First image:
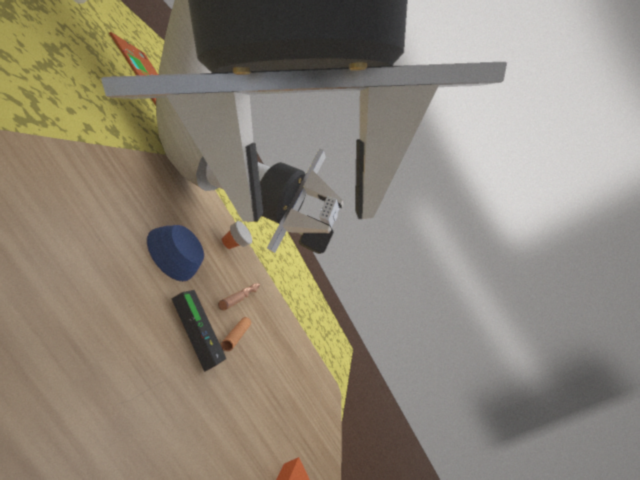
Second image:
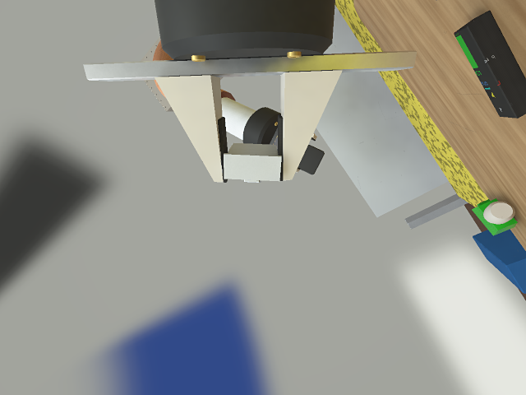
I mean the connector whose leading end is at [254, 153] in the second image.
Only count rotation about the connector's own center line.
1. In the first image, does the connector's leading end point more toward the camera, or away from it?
toward
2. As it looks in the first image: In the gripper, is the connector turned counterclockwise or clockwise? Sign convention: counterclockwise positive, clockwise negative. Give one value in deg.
+4
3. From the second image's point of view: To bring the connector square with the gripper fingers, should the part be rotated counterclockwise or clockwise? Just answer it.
counterclockwise
